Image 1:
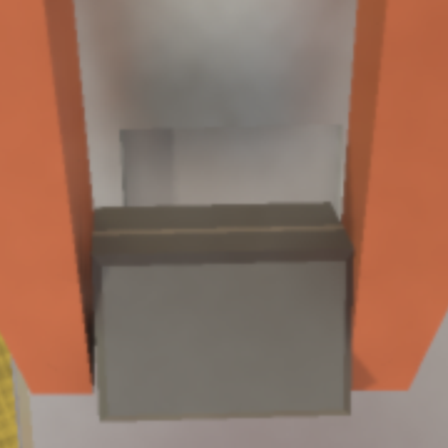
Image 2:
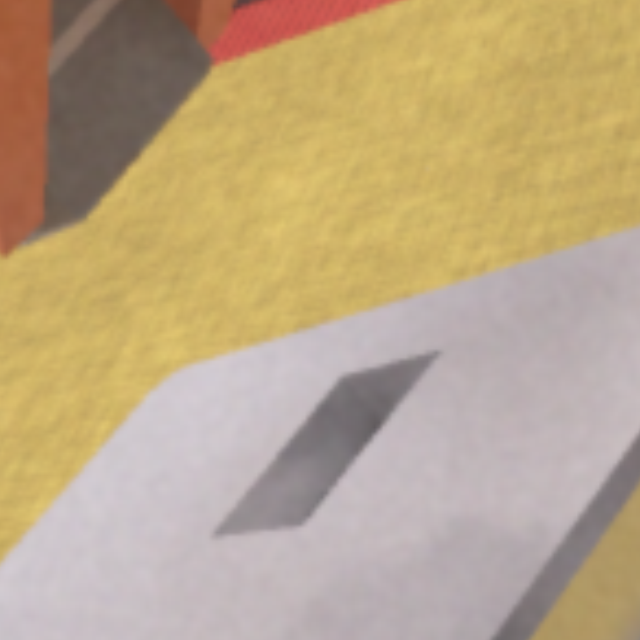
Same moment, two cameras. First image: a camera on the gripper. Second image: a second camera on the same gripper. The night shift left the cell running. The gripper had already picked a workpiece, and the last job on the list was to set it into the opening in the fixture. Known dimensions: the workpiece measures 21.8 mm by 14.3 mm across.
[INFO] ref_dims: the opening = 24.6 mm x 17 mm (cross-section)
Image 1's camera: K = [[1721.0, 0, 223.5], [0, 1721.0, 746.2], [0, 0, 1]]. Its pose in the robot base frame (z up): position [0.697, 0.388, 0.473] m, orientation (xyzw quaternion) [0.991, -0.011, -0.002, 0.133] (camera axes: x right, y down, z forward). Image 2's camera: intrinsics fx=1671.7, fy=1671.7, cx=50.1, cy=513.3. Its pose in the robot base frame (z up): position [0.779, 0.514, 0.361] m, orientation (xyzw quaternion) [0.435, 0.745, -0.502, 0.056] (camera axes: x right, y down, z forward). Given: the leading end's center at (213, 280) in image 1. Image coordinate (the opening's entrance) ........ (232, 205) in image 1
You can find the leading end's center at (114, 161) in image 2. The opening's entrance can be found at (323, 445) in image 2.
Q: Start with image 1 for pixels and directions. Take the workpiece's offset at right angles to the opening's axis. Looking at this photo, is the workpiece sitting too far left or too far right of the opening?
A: It's sitting too far left.

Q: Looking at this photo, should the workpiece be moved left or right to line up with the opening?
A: It should be moved right.
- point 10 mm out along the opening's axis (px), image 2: (260, 372)
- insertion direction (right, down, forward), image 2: [0.66, 0.70, 0.25]
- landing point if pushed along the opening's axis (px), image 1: (213, 191)

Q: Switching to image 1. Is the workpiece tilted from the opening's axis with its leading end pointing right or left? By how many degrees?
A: left, 3°

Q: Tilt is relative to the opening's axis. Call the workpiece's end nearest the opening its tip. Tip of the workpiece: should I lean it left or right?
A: Right.
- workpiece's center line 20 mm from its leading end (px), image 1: (224, 337)

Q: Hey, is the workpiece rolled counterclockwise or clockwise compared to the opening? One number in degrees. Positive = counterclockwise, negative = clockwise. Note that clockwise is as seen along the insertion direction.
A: -1
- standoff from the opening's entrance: 3.5 cm
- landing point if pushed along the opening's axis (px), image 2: (344, 429)

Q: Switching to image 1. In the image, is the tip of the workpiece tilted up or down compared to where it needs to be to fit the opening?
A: down

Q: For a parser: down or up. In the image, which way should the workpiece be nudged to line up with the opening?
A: down

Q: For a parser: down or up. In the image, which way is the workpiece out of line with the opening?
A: up
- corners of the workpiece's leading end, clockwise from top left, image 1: (103, 214), (320, 209), (318, 343), (109, 348)
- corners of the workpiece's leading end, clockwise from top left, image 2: (142, 108), (210, 73), (83, 221), (22, 247)
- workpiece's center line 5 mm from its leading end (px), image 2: (79, 122)
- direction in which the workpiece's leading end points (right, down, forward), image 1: [-0.05, -0.48, 0.88]

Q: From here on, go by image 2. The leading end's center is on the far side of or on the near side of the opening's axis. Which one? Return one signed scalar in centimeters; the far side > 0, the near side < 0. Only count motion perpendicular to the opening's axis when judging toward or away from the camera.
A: 0.0
